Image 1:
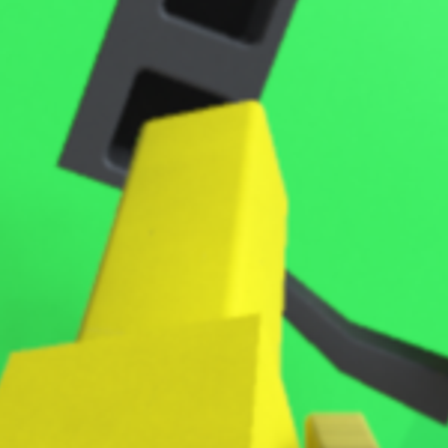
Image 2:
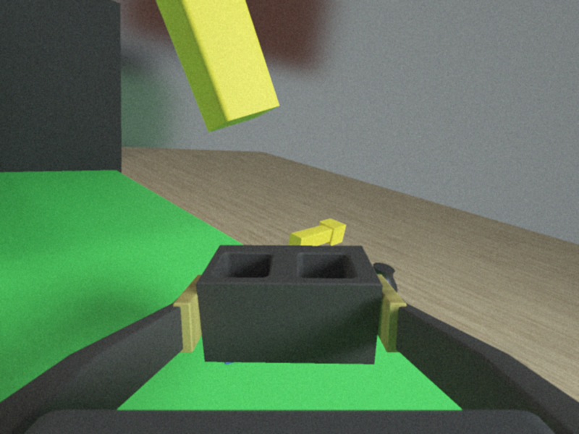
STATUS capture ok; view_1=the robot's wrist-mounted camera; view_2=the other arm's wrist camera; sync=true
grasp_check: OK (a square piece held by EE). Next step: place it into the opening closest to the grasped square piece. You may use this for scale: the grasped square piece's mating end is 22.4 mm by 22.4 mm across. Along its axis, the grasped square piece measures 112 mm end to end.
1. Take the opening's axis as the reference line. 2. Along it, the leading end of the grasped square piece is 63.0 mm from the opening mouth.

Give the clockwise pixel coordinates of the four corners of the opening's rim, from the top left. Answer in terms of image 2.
[224, 252], [272, 252], [268, 276], [211, 276]

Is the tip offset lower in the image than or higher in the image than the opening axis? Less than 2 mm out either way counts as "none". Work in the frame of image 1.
none

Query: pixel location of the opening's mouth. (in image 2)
[244, 263]

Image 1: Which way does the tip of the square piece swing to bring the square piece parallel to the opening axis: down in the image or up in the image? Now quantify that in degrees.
16.8° down

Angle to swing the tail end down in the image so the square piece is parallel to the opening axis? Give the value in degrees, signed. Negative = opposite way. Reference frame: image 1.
-16.8

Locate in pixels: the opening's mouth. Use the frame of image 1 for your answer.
[169, 132]

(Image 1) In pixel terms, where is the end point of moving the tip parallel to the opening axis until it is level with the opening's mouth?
[196, 126]

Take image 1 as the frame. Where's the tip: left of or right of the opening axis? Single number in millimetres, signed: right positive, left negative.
+6.4

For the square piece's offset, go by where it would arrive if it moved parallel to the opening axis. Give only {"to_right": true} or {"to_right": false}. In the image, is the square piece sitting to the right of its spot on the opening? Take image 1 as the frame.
{"to_right": true}

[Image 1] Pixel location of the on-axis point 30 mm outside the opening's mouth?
[173, 149]

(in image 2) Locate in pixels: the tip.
[242, 119]

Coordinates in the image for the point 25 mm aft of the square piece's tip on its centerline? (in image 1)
[203, 233]

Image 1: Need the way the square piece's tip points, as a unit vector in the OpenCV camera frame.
[0.14, -0.39, 0.91]

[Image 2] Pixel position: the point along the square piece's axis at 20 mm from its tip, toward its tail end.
[222, 64]

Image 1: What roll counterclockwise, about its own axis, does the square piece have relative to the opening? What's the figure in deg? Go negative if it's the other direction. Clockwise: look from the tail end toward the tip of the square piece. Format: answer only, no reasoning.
+35.0

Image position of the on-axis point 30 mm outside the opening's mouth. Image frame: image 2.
[240, 200]

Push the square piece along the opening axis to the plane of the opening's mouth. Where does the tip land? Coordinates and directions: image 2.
[250, 269]

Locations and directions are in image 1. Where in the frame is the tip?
[214, 167]

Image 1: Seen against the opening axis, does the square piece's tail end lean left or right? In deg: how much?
7.6° left

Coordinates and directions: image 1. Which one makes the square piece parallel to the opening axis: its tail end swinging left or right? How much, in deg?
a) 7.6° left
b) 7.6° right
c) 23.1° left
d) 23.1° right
b

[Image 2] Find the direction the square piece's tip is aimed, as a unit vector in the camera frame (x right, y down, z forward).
[0.32, 0.91, 0.26]

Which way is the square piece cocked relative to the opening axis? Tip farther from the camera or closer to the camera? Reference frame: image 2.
Closer

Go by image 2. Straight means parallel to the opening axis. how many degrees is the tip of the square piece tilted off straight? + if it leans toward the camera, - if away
+4.8°
